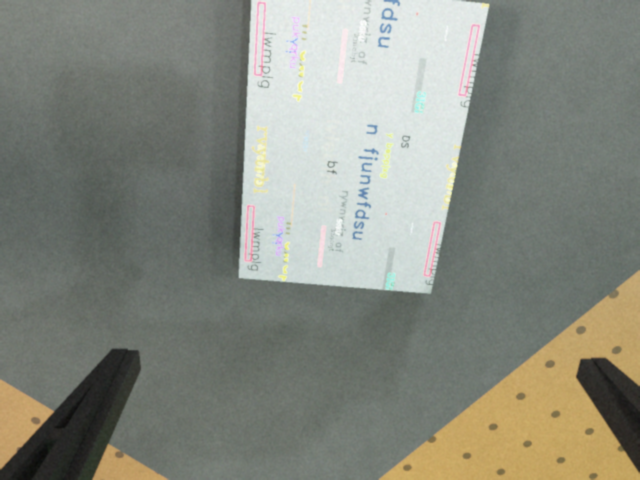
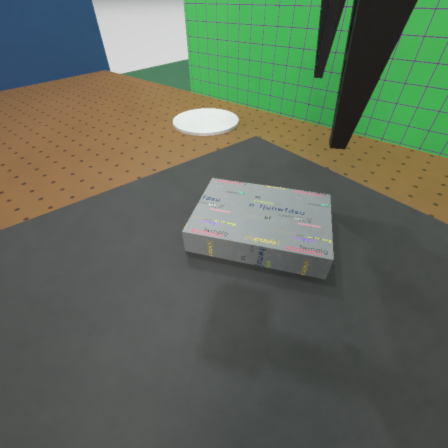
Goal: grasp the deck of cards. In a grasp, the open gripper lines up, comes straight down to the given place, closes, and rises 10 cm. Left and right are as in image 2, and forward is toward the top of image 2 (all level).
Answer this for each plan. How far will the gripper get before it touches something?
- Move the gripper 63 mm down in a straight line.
All the way
